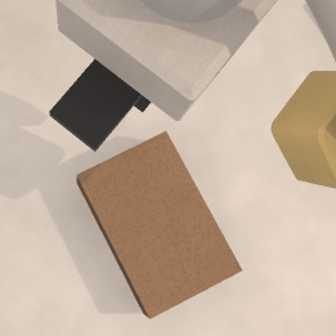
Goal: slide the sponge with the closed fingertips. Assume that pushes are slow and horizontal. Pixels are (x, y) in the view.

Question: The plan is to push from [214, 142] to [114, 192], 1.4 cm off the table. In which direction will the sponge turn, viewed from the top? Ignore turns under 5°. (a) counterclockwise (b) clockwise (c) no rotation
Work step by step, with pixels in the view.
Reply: In the view, it goes mostly left.
The center of mass is at [154, 223].
The push's line passes above the center of mass.
Pushing left, above the center of mass, turns it counterclockwise.
Answer: a
